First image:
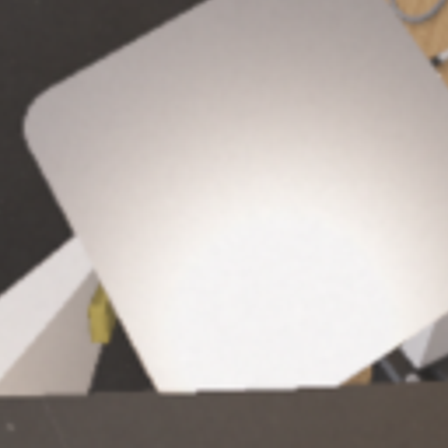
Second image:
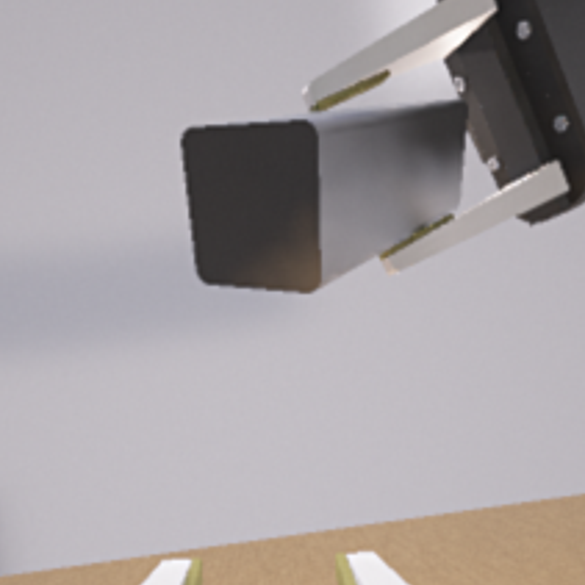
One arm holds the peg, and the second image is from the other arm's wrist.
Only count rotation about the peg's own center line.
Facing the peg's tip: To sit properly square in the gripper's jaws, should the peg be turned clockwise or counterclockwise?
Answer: counterclockwise
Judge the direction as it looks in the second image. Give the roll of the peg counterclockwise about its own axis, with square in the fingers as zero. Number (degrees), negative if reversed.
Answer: -29.3
